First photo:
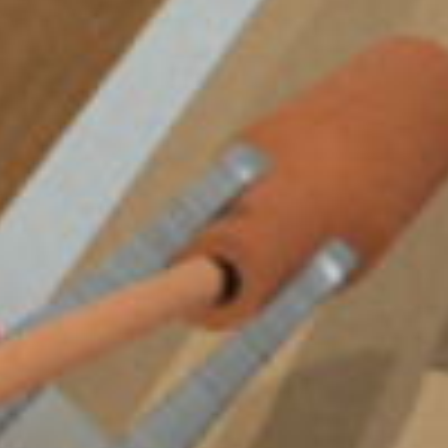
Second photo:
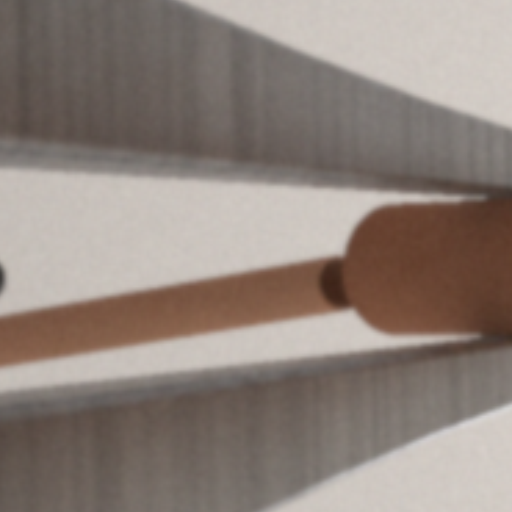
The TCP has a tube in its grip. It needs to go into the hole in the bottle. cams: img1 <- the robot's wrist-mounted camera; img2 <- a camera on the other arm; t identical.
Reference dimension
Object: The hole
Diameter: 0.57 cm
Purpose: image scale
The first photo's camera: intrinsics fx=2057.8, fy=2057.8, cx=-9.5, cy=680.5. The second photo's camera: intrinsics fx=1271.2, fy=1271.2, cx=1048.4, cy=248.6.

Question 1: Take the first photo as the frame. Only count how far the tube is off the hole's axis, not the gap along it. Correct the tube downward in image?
Yes
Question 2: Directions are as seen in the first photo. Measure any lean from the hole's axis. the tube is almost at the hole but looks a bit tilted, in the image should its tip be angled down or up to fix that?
its tip should be angled up.
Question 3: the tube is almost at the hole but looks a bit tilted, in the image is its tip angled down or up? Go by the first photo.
its tip is angled down.
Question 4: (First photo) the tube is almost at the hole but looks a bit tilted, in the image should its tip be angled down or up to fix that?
its tip should be angled up.
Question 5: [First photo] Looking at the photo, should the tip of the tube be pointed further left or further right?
It should be pointed further left.
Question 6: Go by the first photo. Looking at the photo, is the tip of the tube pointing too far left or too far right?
It's pointing too far right.
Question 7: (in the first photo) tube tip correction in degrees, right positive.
-7.9
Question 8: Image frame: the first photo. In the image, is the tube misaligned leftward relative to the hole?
No
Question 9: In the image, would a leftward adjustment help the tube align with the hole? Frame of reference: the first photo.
Yes
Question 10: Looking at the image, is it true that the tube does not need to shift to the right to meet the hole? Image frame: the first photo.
Yes
